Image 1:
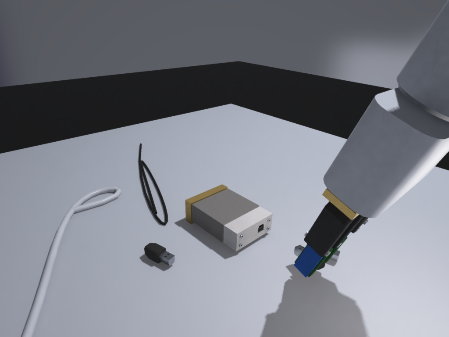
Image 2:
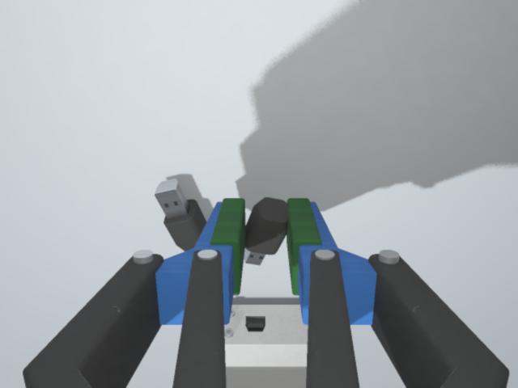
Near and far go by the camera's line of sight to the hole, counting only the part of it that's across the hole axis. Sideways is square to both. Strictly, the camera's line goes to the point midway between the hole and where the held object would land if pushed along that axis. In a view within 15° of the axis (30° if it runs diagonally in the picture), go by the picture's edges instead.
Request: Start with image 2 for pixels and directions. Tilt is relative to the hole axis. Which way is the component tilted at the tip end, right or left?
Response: Left
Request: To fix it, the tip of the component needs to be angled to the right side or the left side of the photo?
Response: It needs to be angled to the right side.
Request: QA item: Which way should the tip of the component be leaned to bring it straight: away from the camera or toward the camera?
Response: The tip should be leaned 13° toward the camera.
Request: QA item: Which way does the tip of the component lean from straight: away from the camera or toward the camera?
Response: The tip leans 13° away from the camera.
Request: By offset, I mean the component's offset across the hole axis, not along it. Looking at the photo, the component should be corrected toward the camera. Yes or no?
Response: No
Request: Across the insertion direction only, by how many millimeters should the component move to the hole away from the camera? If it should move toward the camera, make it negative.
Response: +1 mm
